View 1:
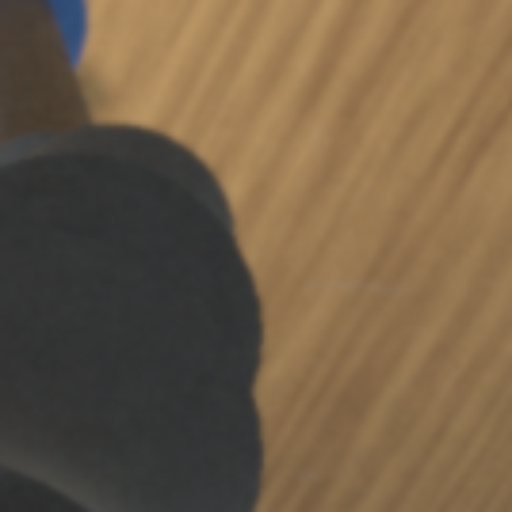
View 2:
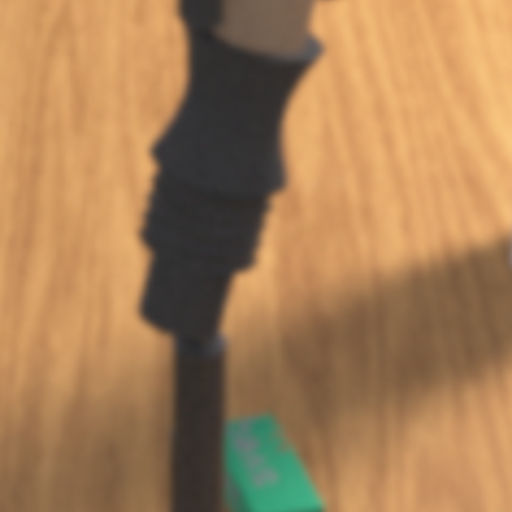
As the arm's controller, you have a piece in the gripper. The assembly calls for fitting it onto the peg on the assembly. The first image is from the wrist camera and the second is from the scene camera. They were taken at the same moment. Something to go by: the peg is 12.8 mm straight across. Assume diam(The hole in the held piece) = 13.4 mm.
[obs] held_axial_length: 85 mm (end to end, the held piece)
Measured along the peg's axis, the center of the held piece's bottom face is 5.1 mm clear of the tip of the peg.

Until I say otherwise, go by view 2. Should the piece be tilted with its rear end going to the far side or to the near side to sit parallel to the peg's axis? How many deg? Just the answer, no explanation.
9° to the near side
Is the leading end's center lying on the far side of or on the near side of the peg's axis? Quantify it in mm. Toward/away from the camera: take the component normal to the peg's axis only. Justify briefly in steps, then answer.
View 2: leading end at [178, 320], peg at [199, 334]
View 1: leading end at [113, 241], peg at [42, 218]
Let g be the gap along the axis, d the offset away from view 2's camera, and s the offset to the right in view 2
s ≈ -4.8 mm
In view 2 it looks 3.0 mm out along the axis: 0.83 g + 0.56 d = 3.0
In view 1 it looks 4.9 mm across the axis (right is positive): -0.68 d - 0.73 s = 4.9
Solving: g = 5.0 mm, d = -2.1 mm
Final answer: 2.1 mm to the near side
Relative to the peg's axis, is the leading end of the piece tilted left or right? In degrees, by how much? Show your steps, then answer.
Leading end at [178, 320]
50 mm back along its center line: [232, 114]
If it were straight, that would be at [180, 123]
The difference has a component of 51.9 px right
At about 4.72 px/mm, that's 51.9 / 4.72 = 11.0 mm
Its rear end leans asin(11.0 / 50) = 13° that way, so its leading end points left
Final answer: 13° left
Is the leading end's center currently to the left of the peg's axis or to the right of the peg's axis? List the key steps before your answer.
Leading end at [178, 320], peg at [199, 334]
Gap along the axis ≈ 5.1 mm
Pushed straight on, it lands at [178, 339]
Its miss has a component of 21.6 px left
Scale that way ≈ 4.49 px/mm
Offset = 21.6 / 4.49 = 4.8 mm
Final answer: Left
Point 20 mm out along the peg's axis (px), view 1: [66, 309]
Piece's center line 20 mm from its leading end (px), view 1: [71, 344]
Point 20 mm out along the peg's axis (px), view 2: [200, 258]
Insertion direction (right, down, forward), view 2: [0.03, 0.85, 0.53]
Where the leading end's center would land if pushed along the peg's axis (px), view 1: [106, 220]
